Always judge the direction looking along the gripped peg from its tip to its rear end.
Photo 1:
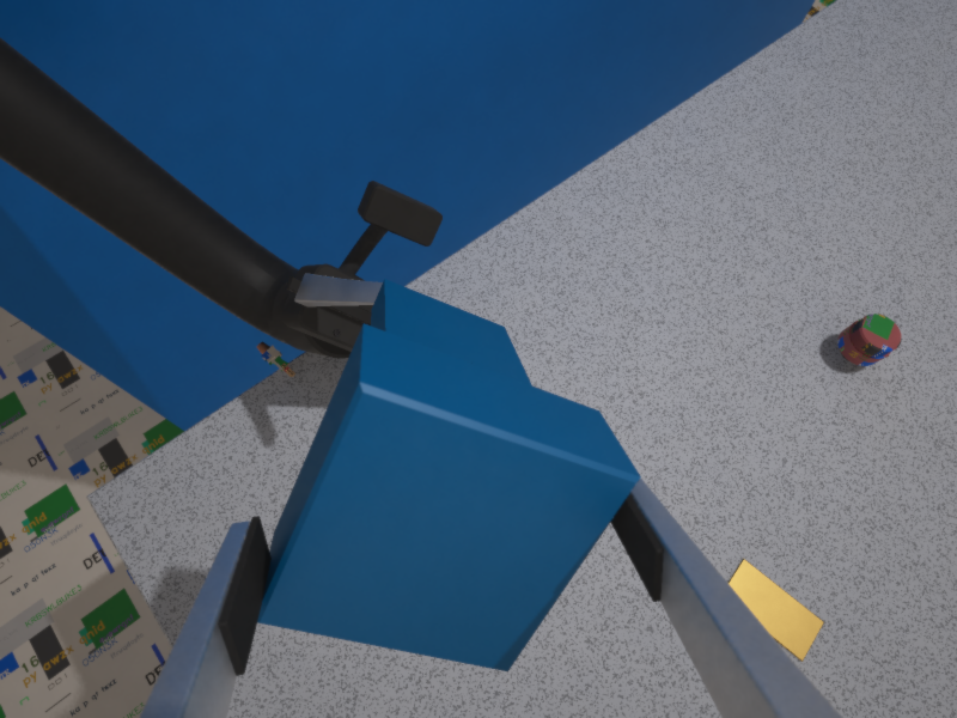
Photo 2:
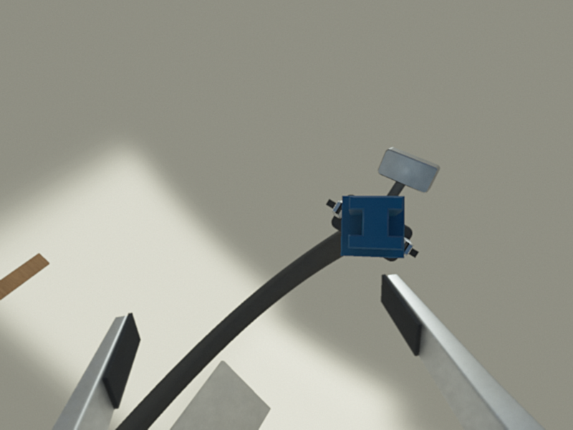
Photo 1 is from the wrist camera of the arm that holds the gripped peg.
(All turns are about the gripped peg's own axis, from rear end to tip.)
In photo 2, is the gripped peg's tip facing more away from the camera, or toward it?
toward
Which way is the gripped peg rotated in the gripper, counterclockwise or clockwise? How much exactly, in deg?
30° counterclockwise
